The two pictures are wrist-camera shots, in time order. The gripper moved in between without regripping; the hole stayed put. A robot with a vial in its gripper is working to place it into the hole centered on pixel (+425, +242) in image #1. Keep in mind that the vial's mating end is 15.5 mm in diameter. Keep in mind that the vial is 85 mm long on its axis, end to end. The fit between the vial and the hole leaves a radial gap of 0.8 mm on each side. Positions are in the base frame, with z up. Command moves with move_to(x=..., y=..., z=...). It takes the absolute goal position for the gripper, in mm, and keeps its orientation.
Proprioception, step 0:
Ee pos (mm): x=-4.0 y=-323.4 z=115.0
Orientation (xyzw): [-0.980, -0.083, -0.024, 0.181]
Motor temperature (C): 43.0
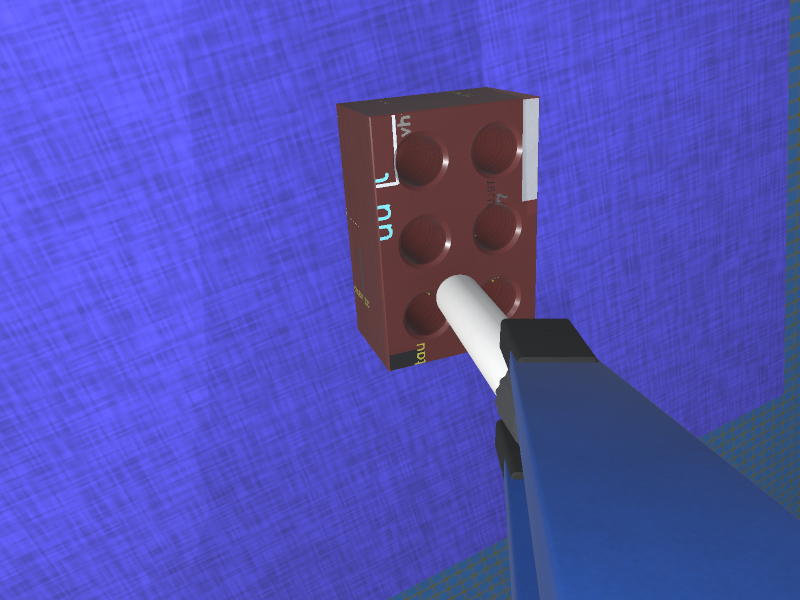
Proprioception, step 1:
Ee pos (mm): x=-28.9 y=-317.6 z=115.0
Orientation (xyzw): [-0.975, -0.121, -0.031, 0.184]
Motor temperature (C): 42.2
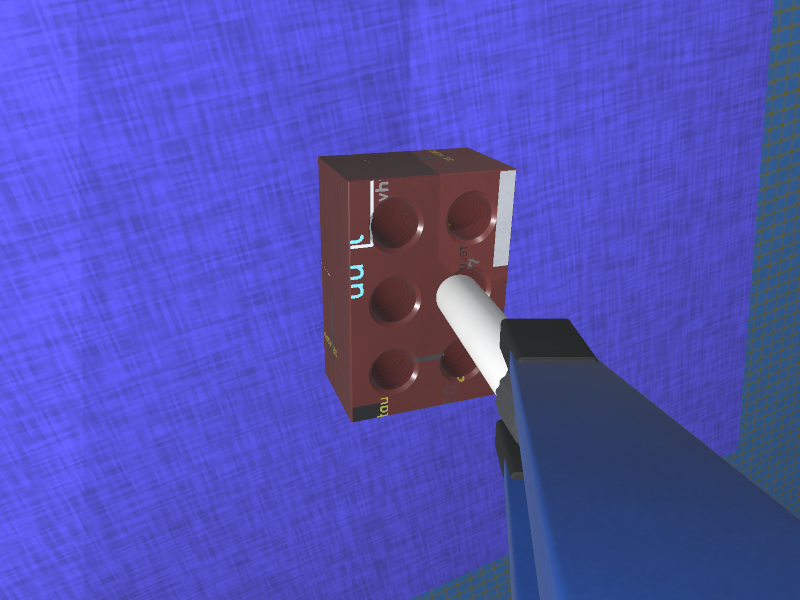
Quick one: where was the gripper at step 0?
x=-4.0 y=-323.4 z=115.0
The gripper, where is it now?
x=-28.9 y=-317.6 z=115.0
